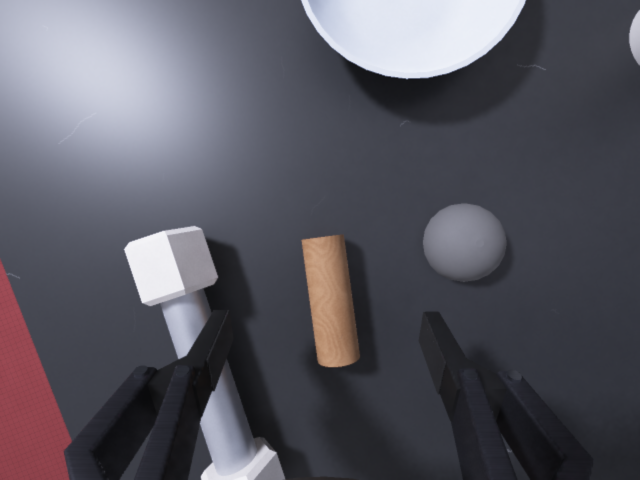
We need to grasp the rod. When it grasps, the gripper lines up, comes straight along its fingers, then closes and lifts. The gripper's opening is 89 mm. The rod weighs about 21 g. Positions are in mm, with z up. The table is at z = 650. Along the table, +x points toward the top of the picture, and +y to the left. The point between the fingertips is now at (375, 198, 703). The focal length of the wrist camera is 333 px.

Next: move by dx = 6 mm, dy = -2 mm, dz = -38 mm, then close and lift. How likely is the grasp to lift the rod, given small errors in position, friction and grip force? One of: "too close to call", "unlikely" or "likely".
likely

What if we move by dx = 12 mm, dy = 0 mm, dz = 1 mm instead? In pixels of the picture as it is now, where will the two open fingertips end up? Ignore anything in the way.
(230, 299) and (421, 301)

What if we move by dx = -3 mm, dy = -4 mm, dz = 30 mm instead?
(220, 353) and (455, 355)

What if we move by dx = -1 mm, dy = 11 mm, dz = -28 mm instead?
(225, 313) and (385, 314)

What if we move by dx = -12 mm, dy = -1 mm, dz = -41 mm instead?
(252, 326) and (402, 328)

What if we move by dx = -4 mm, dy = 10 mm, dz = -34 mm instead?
(230, 315) and (385, 316)

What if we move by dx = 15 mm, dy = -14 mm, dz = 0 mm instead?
(261, 292) and (451, 293)
